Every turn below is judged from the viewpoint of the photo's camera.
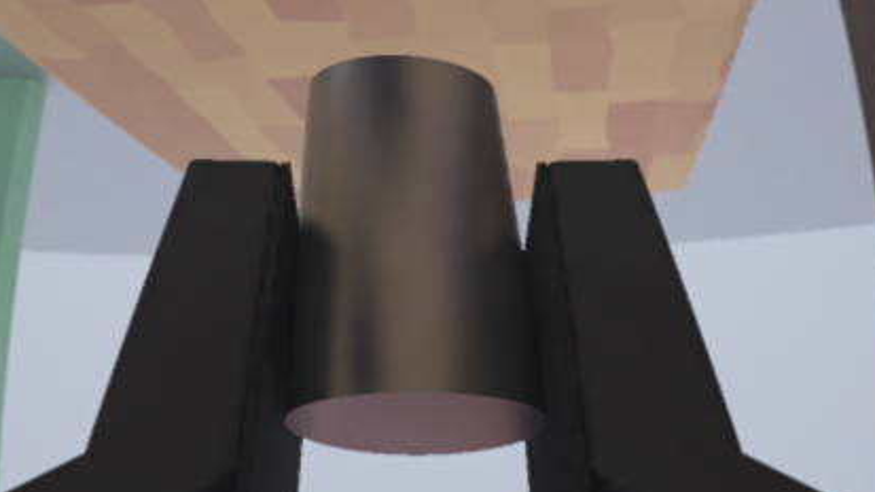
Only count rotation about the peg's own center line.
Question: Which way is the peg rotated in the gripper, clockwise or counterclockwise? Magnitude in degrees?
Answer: Clockwise, 6.5 degrees

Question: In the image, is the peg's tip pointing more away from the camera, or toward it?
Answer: Away
